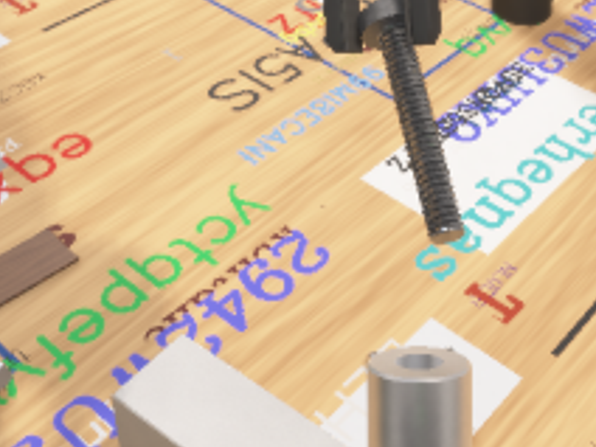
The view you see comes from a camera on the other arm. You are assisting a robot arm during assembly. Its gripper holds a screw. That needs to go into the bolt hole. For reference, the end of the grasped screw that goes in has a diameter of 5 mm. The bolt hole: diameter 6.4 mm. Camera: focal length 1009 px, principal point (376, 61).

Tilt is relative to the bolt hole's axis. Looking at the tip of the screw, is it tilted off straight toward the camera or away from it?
Toward
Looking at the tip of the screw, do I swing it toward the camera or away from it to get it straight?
Away
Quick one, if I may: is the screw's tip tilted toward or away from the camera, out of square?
Toward
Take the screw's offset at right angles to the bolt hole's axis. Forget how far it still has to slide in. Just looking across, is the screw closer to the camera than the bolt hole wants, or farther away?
closer
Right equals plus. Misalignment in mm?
3.8 mm
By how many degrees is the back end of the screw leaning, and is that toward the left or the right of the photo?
13°, toward the left.
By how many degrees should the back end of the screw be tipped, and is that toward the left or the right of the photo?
13°, toward the right.
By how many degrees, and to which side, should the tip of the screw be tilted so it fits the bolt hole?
13° to the left
